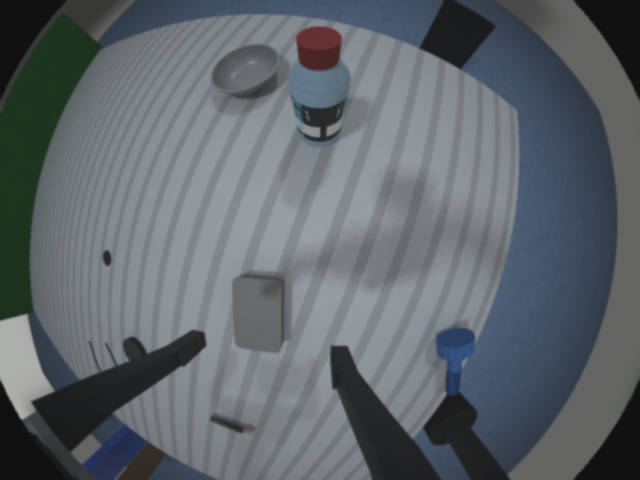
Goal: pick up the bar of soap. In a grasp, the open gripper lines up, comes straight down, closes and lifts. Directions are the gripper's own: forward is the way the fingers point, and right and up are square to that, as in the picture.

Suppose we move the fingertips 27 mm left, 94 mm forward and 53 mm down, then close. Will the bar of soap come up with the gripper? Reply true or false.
false

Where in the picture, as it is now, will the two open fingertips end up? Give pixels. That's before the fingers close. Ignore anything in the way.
(228, 342) and (298, 350)

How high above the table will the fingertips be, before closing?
10 mm

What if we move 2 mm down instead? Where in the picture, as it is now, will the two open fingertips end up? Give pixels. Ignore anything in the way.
(206, 342) and (330, 355)

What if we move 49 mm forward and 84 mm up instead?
(232, 215) and (331, 217)

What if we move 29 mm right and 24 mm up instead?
(244, 309) and (381, 315)

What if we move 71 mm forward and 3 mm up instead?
(241, 304) and (326, 310)
